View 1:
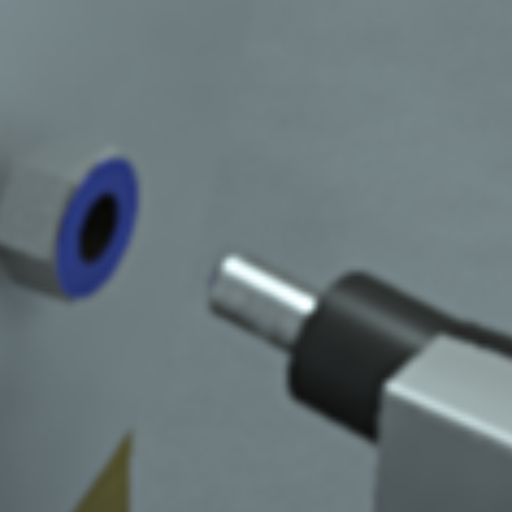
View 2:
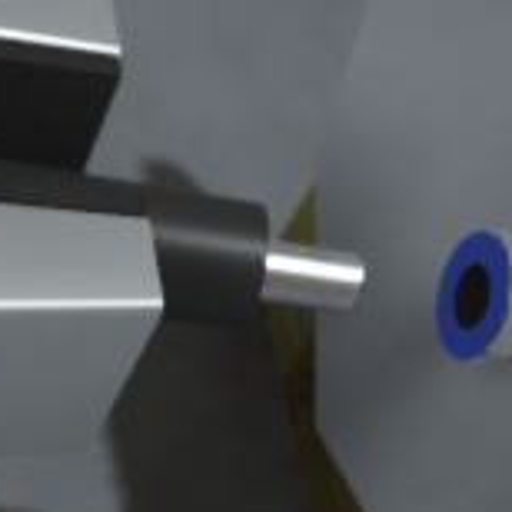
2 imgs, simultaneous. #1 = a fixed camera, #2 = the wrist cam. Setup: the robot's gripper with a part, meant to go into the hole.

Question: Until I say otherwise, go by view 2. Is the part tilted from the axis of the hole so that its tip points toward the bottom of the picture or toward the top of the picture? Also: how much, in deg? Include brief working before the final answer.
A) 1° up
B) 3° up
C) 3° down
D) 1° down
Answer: Tip at [358, 285]
10 mm back along its center line: [258, 269]
If it were straight, that would be at [262, 275]
The difference has a component of 5.2 px toward the top of the picture
At about 11.23 px/mm, that's 5.2 / 11.23 = 0.5 mm
Its rear end leans asin(0.5 / 10) = 3° that way, so its tip points toward the bottom of the picture
=> C
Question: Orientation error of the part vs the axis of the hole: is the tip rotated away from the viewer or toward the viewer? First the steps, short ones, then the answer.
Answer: If it were straight, the part would be seen about 61° from end-on
It's seen about 69° from end-on
Its rear end leans 69 - 61 = 8° away from the viewer, so its tip points toward the viewer
=> toward
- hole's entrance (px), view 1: [98, 228]
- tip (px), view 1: [222, 280]
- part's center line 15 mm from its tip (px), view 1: [373, 359]
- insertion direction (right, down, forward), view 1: [-0.83, -0.28, 0.49]
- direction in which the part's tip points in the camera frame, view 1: [-0.75, -0.39, 0.54]
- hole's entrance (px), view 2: [472, 296]
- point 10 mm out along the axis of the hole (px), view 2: [382, 287]
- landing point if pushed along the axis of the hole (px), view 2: [468, 296]
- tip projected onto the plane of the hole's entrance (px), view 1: [95, 235]
